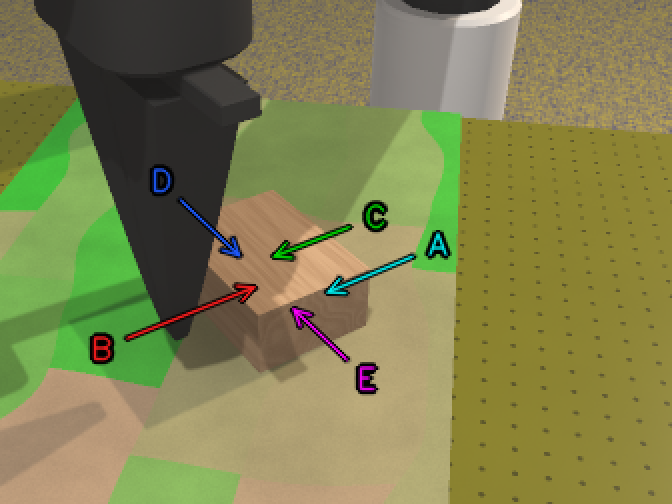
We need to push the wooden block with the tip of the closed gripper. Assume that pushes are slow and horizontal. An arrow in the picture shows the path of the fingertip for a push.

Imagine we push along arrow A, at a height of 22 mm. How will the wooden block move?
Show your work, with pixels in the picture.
The push goes from [412, 256] to [328, 292].
In the picture, it goes mostly left.
The center of mass is at [266, 275]. Projected to the push's height, it's at [266, 256].
The push's line passes below the center of mass.
Pushing left, below the center of mass, turns it clockwise.
Answer: It slides, and turns clockwise by about 20° (seen from above).
